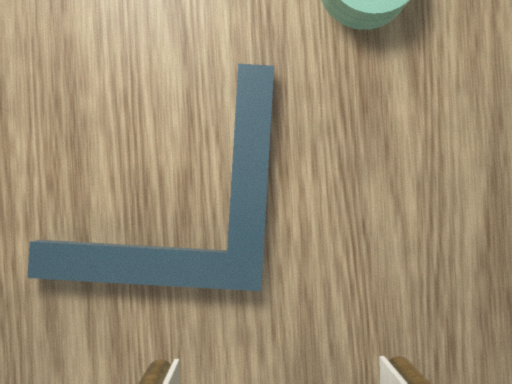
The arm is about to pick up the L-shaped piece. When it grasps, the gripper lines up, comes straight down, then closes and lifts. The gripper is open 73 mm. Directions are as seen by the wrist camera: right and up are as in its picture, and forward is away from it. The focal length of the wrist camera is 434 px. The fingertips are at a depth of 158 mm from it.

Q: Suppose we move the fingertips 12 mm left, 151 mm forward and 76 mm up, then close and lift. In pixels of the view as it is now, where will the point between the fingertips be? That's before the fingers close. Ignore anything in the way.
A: [250, 178]

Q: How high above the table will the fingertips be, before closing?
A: 6 mm

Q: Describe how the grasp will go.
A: It's held firmly, and lifts cleanly.
